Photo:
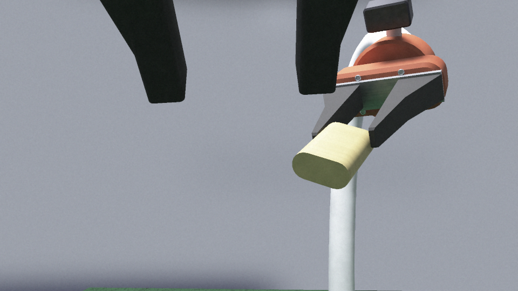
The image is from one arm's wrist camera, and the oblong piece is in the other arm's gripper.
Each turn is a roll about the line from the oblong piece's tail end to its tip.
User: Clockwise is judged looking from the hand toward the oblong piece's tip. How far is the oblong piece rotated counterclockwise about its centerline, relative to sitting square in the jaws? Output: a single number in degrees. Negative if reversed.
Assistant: 20.6
